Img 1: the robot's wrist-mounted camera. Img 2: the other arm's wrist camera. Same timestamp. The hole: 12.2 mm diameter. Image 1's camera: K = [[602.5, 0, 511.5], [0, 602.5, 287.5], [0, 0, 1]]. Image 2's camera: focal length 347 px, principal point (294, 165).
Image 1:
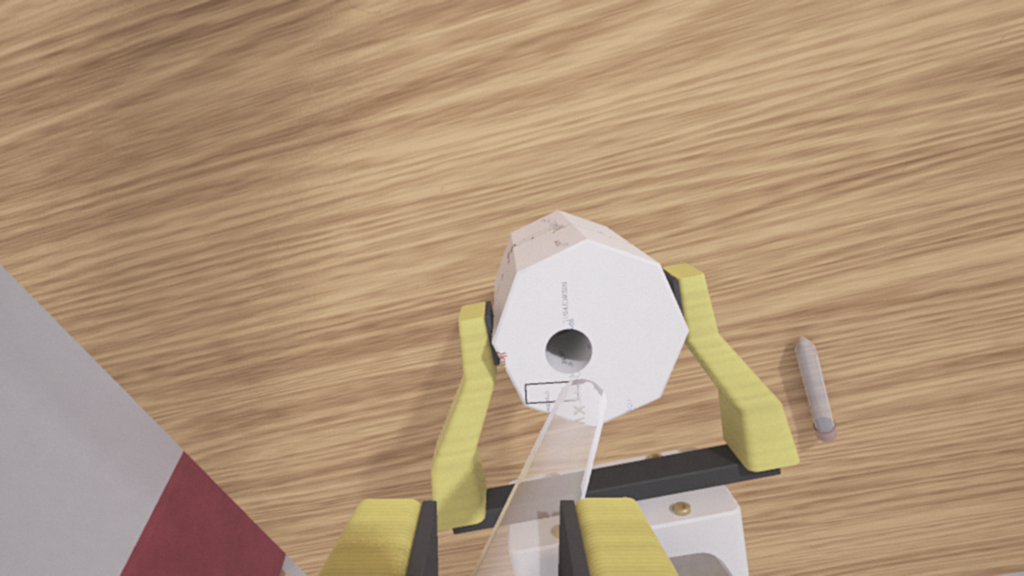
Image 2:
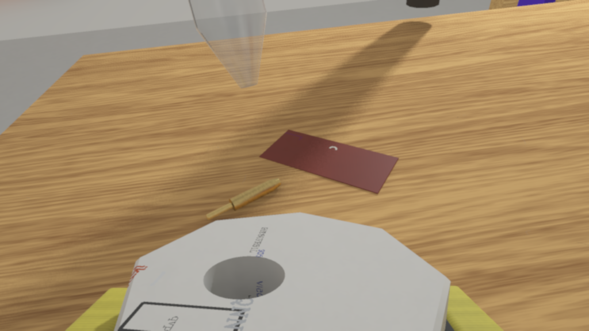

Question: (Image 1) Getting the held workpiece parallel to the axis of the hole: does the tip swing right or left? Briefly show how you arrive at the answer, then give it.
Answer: Tip at (587, 387)
50 mm back along its center line: (541, 514)
If it were straight, that would be at (642, 534)
The difference has a component of 88.9 px left
At about 7.68 px/mm, that's 88.9 / 7.68 = 11.6 mm
Its tail end leans asin(11.6 / 50) = 13° that way, so its tip points right
Answer: Left

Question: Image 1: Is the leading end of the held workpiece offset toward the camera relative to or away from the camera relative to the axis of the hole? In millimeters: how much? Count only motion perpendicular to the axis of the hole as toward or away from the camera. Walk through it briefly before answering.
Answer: Image 1: tip at (587, 387), hole at (568, 351)
Image 2: tip at (248, 85), hole at (244, 275)
Let g be the gap along the axis, d the offset away from image 1's camera, and s the offset to the right in image 1
s ≈ 1.3 mm
In image 1 it looks 8.4 mm out along the axis: 0.34 g + 0.94 d - 0.01 s = 8.4
In image 2 it looks 24.7 mm out along the axis: 0.86 g - 0.5 d + 0.01 s = 24.7
Solving: g = 28.0 mm, d = -1.2 mm
Answer: Toward, 1.2 mm

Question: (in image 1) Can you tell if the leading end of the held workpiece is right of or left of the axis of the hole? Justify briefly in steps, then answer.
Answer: Tip at (587, 387), hole at (568, 351)
Gap along the axis ≈ 28.0 mm
Pushed straight in, it lands at (572, 345)
Its miss has a component of 5.2 px right
Scale that way ≈ 3.92 px/mm
Offset = 5.2 / 3.92 = 1.3 mm
Answer: Right

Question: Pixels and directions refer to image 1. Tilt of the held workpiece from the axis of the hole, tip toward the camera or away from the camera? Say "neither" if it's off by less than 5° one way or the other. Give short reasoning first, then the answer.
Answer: Tip at (587, 387)
50 mm back along its center line: (541, 514)
If it were straight, that would be at (642, 534)
The difference has a component of 41.9 px toward the camera
At about 6.85 px/mm, that's 41.9 / 6.85 = 6.1 mm
Its tail end leans asin(6.1 / 50) = 7° that way, so its tip points away from the camera
Answer: Away
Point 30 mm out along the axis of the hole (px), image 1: (584, 397)
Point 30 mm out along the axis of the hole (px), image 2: (238, 70)
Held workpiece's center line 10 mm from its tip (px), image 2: (229, 11)
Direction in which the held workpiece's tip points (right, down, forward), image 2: [0.24, 0.96, 0.14]
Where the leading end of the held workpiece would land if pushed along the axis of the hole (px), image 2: (253, 270)
